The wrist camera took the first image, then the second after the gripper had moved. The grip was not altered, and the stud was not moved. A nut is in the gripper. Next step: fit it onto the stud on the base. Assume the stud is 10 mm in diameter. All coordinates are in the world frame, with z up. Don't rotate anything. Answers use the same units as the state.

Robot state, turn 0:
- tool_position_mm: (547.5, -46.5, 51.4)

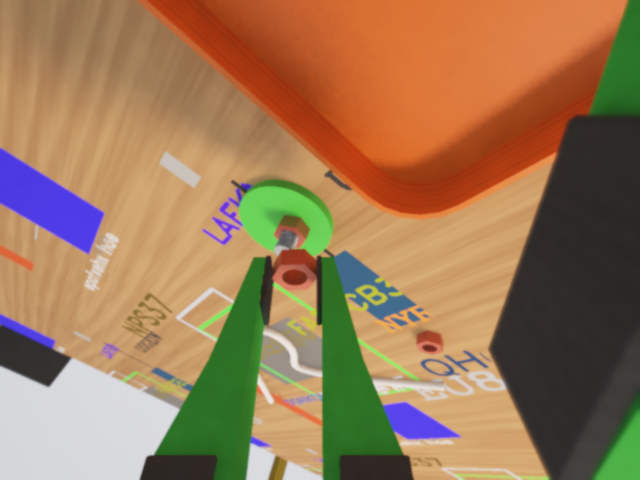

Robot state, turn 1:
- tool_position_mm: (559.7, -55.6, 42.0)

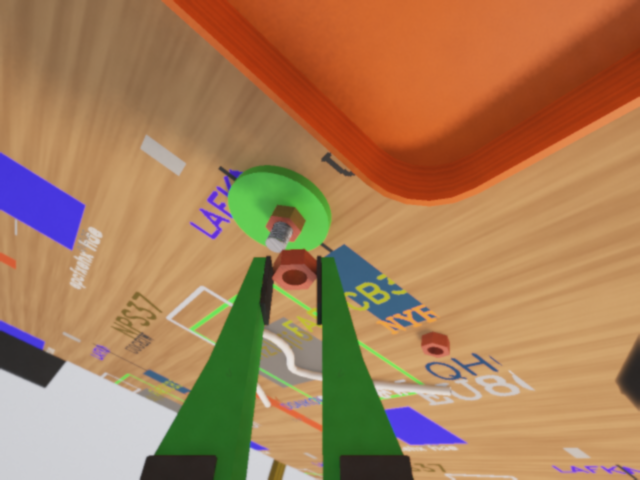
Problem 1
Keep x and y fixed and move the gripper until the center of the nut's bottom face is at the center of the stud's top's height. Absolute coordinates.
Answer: (559.7, -55.6, 29.8)

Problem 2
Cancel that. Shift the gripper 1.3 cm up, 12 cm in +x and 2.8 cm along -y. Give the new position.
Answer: (679.7, -83.6, 55.0)

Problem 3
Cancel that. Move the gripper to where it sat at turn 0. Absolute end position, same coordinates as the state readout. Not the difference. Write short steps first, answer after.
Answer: Now at (559.7, -55.6, 42.0)
Move by (-12.2, 9.1, 9.4)
x: 559.7 - 12.2 = 547.5
y: -55.6 + 9.1 = -46.5
z: 42.0 + 9.4 = 51.4
=> (547.5, -46.5, 51.4)
